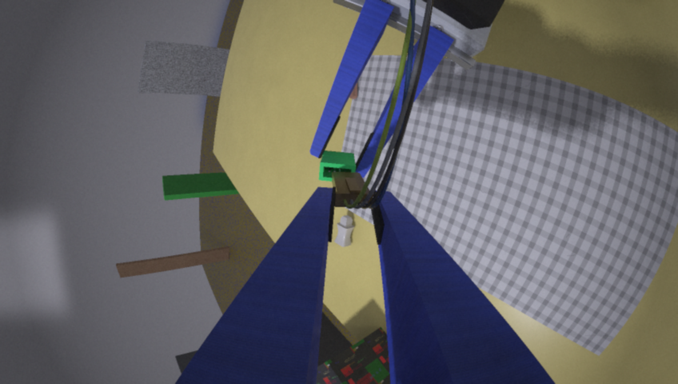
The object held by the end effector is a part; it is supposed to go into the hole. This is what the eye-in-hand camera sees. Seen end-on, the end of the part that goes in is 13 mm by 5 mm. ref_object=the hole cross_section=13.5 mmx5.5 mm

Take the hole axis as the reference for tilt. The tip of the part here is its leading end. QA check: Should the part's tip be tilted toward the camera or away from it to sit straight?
The tip should be tilted 3° toward the camera.

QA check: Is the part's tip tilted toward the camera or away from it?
The tip is tilted 3° away from the camera.

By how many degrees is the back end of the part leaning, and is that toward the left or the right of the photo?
7°, toward the right.

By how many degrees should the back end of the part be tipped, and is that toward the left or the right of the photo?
7°, toward the left.

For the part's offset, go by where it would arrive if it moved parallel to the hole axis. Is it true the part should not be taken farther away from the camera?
Yes

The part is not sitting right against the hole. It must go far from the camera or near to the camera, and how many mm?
Near to the camera, by 1 mm.

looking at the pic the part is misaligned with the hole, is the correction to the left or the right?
to the left

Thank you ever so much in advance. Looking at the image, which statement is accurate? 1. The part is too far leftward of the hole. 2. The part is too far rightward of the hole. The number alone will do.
2

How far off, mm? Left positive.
-4 mm
